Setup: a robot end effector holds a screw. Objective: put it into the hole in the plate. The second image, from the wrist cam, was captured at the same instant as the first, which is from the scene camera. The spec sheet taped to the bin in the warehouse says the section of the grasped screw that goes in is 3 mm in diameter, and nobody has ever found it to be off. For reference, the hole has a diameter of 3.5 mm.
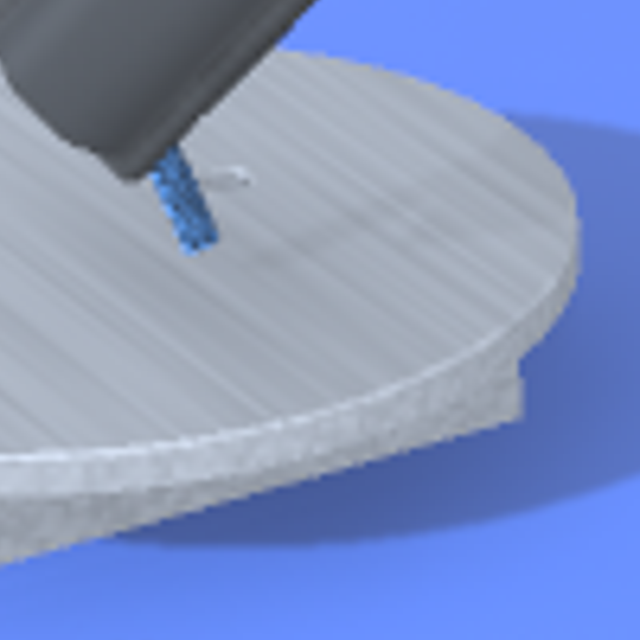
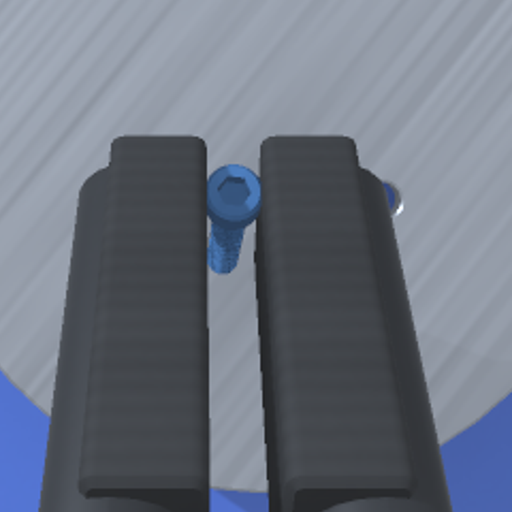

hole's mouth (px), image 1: (225, 180)
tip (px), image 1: (203, 245)
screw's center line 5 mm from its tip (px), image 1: (173, 179)
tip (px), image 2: (222, 260)
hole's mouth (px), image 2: (383, 200)
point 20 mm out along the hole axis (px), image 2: (434, 214)
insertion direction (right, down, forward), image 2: [-0.01, 0.06, 1.00]
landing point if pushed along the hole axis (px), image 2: (221, 256)
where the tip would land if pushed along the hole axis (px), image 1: (206, 281)

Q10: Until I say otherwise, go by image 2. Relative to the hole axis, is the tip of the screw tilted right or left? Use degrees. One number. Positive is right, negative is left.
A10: -1

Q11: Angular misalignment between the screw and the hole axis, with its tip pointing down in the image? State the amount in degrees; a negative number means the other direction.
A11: 22

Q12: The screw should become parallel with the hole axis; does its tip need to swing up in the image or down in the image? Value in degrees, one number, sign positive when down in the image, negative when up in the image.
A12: -22

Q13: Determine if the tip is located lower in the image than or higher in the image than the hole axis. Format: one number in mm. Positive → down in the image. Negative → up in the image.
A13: 6

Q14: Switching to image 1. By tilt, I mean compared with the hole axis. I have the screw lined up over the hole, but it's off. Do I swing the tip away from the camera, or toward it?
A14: Away from the camera.

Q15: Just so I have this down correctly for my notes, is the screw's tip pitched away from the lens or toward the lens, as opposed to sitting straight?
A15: Toward

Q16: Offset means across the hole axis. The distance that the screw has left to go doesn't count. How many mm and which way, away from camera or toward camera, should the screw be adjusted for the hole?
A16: 17 mm away from the camera.

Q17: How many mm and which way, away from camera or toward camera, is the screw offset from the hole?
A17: 17 mm toward the camera.
